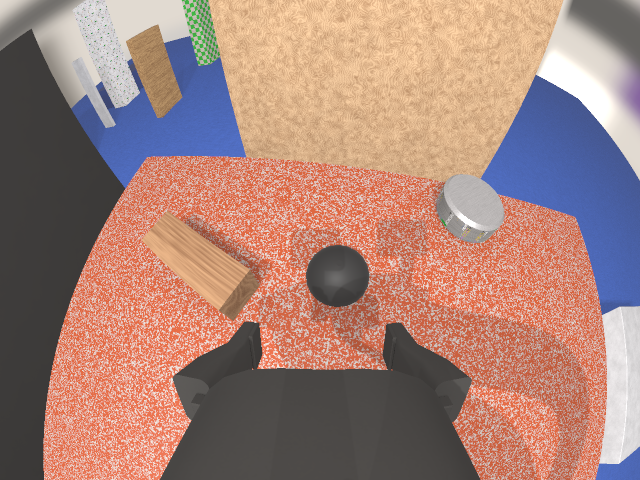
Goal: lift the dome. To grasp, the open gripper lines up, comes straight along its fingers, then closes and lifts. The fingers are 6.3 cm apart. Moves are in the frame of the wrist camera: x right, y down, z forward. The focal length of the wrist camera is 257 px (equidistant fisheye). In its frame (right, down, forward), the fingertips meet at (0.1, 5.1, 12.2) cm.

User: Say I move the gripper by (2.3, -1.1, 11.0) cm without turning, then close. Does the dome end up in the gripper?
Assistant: No.

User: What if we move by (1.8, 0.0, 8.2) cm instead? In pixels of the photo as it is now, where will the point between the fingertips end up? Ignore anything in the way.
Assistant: (344, 302)

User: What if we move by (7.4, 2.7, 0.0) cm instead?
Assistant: (449, 374)
